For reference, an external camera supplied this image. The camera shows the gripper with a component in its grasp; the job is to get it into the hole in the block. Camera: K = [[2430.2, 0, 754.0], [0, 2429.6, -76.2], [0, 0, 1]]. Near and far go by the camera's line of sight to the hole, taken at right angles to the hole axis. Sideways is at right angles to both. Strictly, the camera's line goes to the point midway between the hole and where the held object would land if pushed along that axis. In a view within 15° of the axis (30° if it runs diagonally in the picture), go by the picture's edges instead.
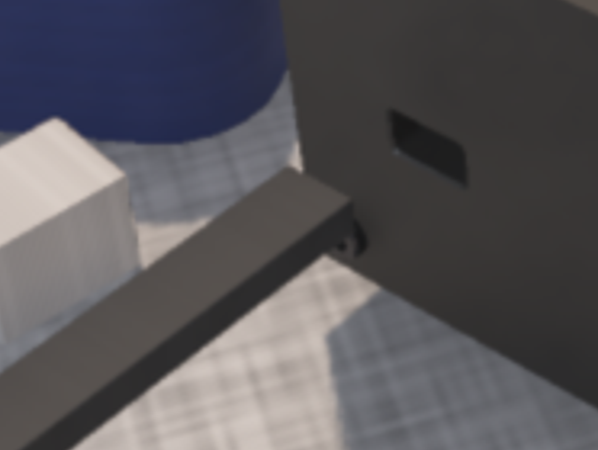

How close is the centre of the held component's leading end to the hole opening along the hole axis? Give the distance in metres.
0.0095 m
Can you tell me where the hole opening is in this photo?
[426, 149]
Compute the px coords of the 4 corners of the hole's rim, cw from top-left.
[387, 108], [463, 147], [466, 190], [391, 150]
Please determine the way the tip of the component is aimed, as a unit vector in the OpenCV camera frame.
[0.58, -0.45, 0.68]
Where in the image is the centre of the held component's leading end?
[323, 196]
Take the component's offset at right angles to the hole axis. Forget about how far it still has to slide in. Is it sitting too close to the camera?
No
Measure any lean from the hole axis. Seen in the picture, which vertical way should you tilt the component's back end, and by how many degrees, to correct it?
Down, 2°
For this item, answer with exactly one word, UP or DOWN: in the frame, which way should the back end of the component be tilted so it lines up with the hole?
DOWN
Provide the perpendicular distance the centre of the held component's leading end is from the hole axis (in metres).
0.0042
